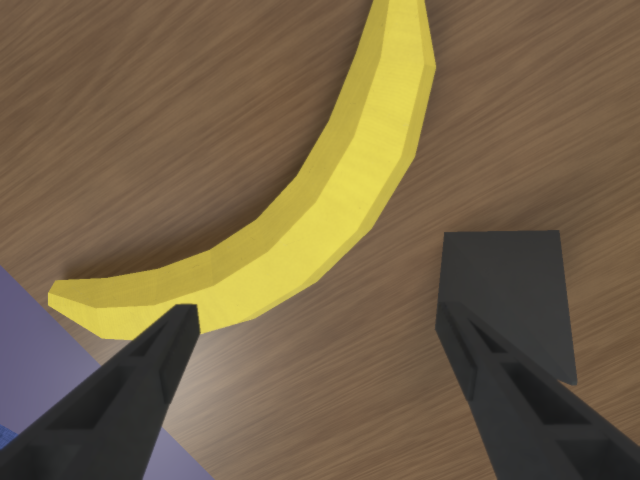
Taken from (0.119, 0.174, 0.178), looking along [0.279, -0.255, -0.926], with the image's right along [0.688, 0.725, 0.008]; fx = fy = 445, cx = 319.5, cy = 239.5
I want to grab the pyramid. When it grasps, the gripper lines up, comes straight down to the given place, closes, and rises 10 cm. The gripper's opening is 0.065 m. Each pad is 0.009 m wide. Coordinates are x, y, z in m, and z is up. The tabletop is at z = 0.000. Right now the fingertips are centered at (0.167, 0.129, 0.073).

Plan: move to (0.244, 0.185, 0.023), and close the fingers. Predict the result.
It's held firmly, and lifts cleanly.

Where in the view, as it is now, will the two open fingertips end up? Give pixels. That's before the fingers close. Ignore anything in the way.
(473, 285) and (638, 283)

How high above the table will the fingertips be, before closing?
0.023 m

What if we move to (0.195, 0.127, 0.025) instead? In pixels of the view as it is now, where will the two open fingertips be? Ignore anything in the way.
(279, 298) and (444, 296)
